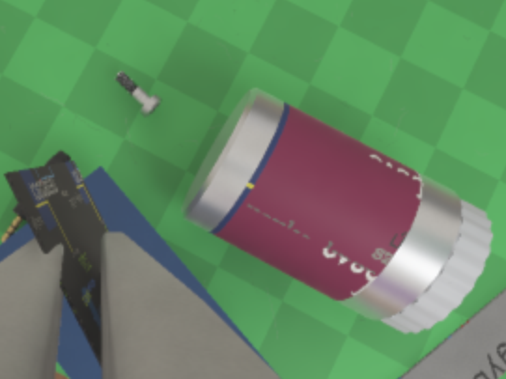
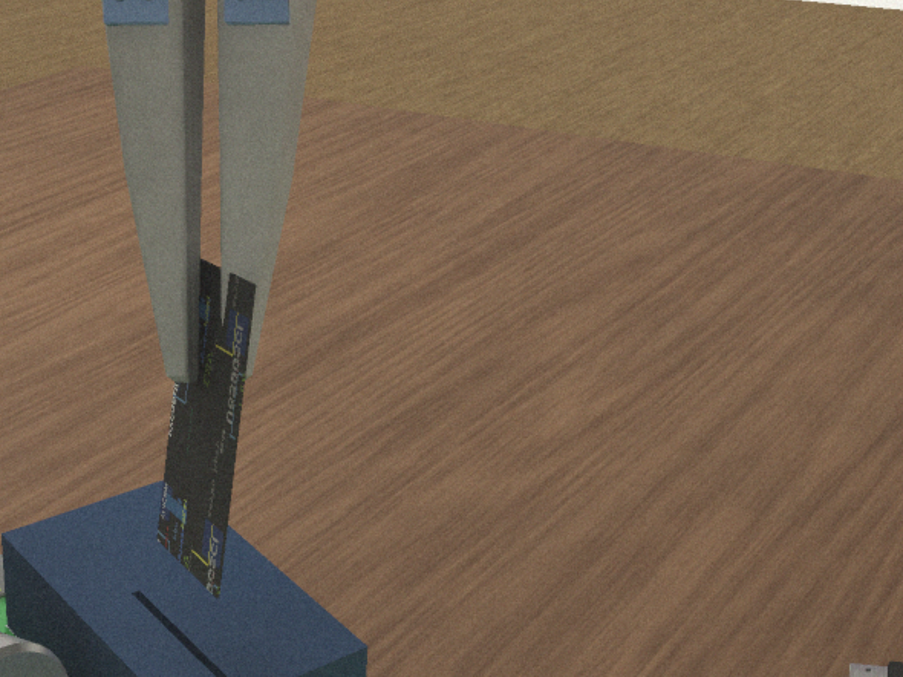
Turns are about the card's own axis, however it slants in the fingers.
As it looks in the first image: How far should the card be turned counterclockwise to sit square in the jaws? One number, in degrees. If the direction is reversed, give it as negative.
-29.1

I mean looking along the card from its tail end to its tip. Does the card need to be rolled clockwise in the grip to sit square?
Yes

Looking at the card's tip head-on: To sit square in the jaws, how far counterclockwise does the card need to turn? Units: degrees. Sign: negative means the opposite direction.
29.1
